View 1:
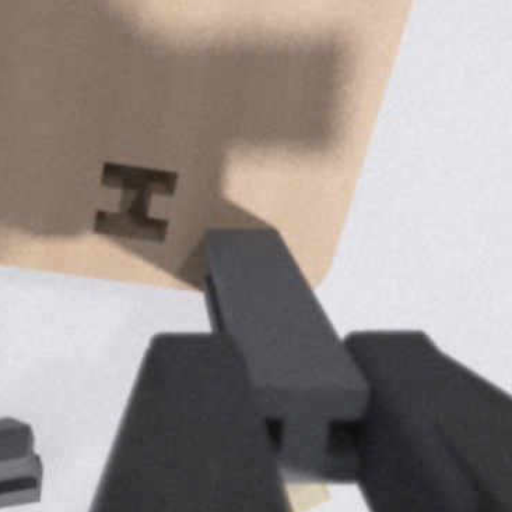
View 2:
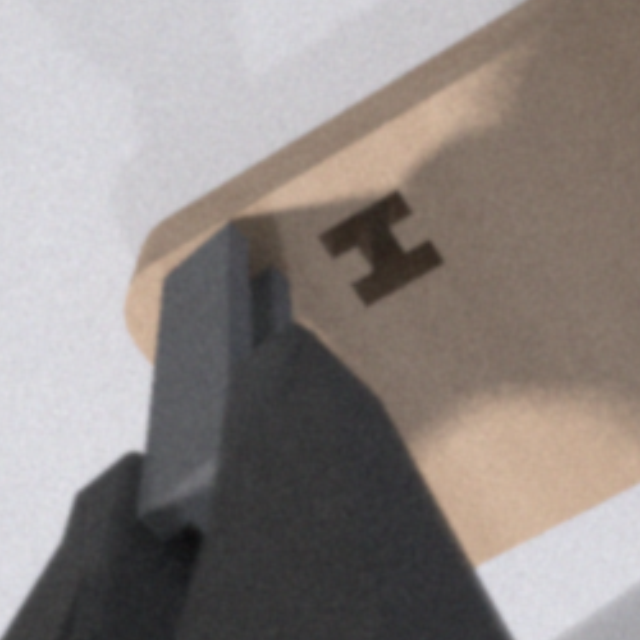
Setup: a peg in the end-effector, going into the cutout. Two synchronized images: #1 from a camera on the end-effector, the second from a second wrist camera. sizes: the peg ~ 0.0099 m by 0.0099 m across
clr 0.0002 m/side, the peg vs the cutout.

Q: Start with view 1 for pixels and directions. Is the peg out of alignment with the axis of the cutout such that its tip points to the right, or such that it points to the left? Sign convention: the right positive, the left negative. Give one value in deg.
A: +1
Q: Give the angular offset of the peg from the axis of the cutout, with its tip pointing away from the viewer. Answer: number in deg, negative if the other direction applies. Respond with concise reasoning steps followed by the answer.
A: Tip at [239, 262]
30 mm back along its center line: [272, 351]
If it were straight, that would be at [283, 362]
The difference has a component of 13.7 px toward the viewer
At about 7.9 px/mm, that's 13.7 / 7.9 = 1.7 mm
Its rear end leans asin(1.7 / 30) = 3° that way, so its tip points away from the viewer
Answer: +3
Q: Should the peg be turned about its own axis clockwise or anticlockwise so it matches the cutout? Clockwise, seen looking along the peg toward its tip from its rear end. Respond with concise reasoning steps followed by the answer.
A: Across its tip, its midline runs from [204, 262] to [274, 262]
Matched to the cutout, that would run from [205, 257] to [273, 267]
So it's rolled about 9° anticlockwise
Answer: clockwise
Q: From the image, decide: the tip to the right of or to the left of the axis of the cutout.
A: right
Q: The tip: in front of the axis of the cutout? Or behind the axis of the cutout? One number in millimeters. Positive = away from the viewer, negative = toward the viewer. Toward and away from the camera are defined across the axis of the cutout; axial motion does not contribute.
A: +13.0
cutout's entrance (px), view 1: [134, 203]
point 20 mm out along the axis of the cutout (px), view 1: [142, 254]
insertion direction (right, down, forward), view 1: [0.01, -0.46, 0.89]
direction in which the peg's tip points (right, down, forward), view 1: [0.05, -0.41, 0.91]
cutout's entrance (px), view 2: [381, 249]
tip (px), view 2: [226, 279]
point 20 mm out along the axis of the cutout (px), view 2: [387, 328]
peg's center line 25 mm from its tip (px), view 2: [225, 387]
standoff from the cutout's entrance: 0.6 mm
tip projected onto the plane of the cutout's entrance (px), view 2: [226, 277]
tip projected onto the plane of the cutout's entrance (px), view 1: [238, 260]
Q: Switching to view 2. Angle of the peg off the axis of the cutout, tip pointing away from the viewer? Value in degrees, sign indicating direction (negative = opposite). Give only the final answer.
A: 0
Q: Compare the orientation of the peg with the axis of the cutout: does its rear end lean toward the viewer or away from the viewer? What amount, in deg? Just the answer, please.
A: 0°
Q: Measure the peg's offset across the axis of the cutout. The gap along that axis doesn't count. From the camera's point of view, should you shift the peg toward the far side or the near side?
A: The near side
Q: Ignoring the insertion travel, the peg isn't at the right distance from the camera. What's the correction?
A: Bring it closer to the camera.
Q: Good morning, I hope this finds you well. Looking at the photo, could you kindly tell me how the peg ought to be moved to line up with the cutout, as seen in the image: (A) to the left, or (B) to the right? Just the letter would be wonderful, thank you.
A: B
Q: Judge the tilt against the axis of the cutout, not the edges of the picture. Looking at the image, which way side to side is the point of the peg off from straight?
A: Left
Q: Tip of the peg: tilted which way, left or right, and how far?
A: 4° to the left
